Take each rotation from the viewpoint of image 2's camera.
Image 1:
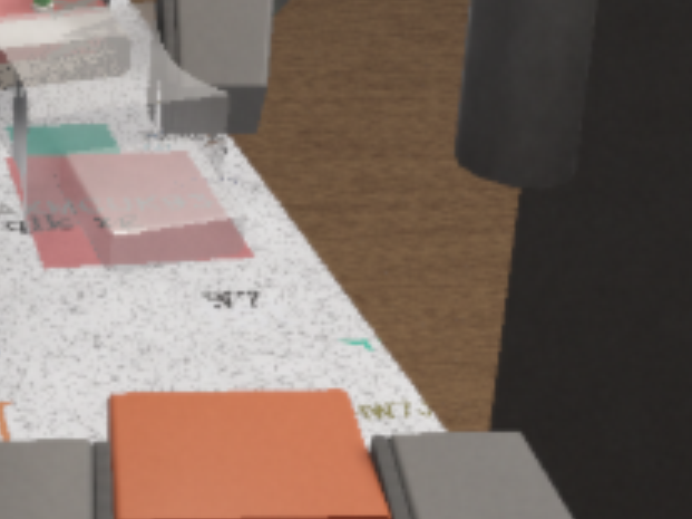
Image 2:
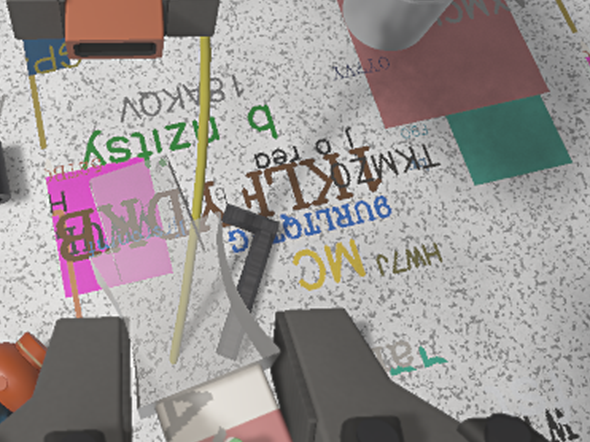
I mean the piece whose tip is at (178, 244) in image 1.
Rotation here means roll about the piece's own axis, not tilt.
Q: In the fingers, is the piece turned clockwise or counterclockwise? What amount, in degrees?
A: Counterclockwise, 3.3°
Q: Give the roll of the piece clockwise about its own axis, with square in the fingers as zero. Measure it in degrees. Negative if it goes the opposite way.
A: -3.3
